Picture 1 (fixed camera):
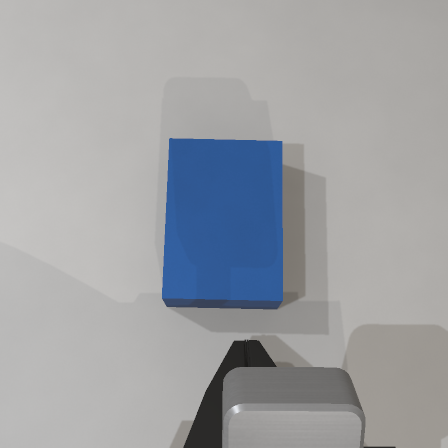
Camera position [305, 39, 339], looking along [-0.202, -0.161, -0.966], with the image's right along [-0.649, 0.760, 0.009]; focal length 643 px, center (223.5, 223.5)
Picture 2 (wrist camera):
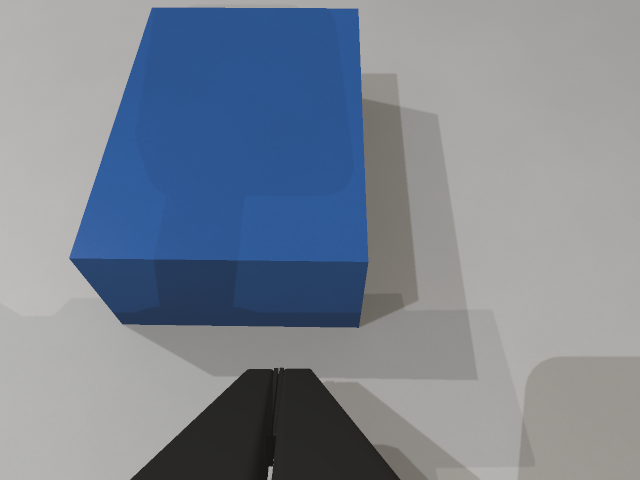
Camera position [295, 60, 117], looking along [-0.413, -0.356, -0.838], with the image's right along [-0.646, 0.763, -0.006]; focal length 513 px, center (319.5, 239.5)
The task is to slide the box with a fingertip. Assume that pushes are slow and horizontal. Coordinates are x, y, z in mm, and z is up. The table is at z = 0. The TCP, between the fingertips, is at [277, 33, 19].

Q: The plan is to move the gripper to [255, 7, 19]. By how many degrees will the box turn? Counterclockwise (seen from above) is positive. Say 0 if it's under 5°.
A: 0

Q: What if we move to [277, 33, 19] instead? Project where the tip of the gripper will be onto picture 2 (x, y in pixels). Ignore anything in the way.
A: [281, 380]

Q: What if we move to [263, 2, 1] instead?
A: [231, 281]
